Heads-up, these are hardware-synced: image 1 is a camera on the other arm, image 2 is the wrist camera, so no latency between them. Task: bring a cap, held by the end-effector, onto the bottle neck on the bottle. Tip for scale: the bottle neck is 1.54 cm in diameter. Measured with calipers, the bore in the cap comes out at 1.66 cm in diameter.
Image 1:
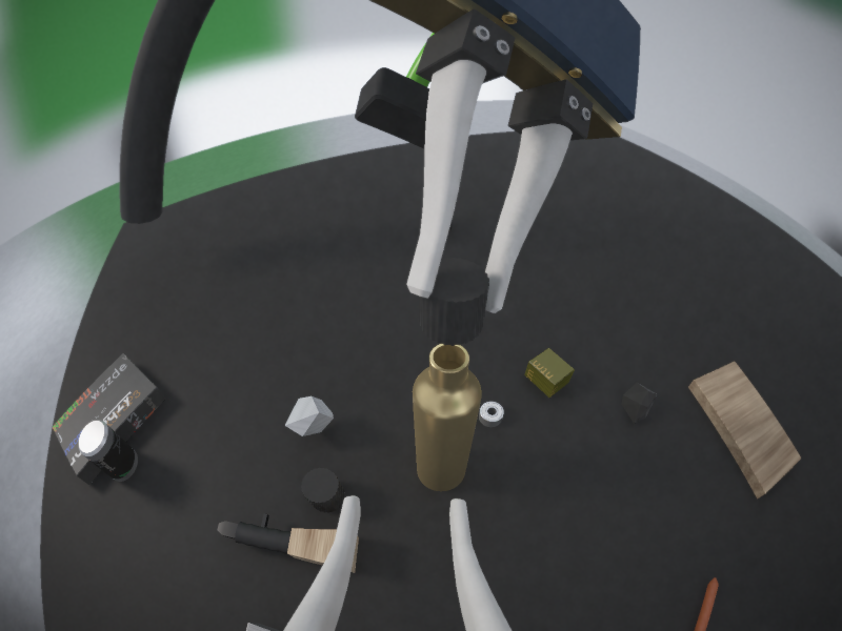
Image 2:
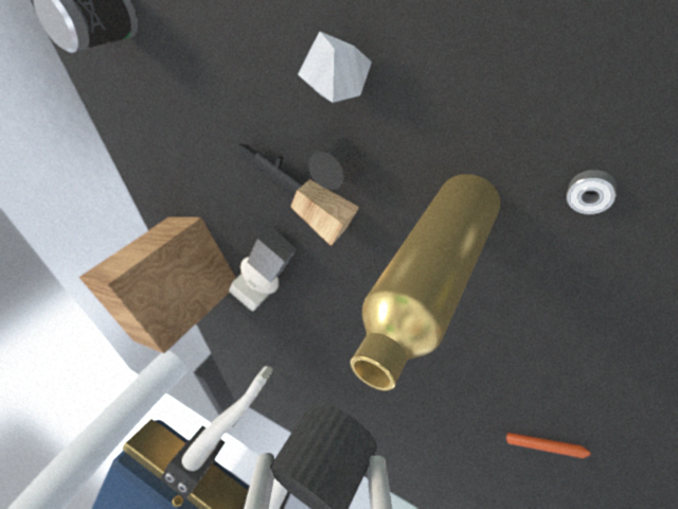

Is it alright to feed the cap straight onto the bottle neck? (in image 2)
Yes. It's lined up and straight, so slide it straight on.
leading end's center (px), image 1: [451, 321]
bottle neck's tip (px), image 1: [449, 356]
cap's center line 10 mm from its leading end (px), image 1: [452, 300]
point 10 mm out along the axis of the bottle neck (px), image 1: [450, 338]
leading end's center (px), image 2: [342, 426]
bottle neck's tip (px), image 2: [371, 374]
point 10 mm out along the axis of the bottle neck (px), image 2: [356, 401]
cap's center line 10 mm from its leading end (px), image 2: [323, 460]
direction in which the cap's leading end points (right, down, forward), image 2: [0.50, -0.61, 0.61]
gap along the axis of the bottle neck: 19 mm
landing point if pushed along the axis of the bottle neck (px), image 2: [371, 374]
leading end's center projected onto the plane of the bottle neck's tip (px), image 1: [449, 356]
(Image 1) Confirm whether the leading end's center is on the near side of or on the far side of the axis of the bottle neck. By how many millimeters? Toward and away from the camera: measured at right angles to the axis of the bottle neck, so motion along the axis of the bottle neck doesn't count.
0 mm
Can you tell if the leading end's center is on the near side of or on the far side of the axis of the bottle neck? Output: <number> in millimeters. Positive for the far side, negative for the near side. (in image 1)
0
